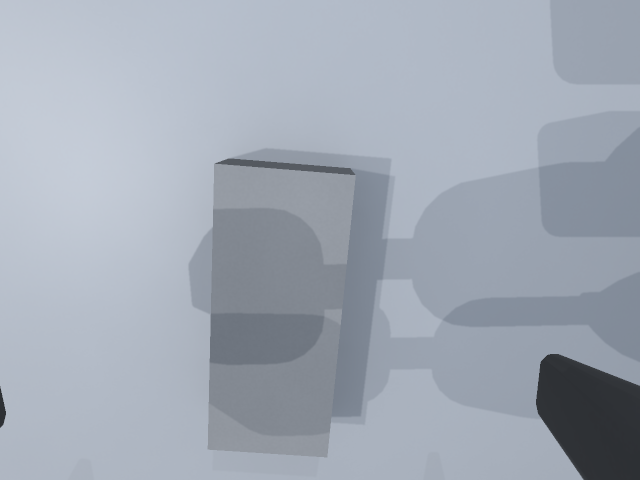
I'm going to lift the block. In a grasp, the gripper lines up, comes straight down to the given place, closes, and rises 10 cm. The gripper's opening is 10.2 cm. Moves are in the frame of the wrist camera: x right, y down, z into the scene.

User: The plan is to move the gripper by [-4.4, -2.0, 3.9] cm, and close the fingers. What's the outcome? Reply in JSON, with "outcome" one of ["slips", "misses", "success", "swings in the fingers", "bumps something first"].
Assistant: {"outcome": "bumps something first"}
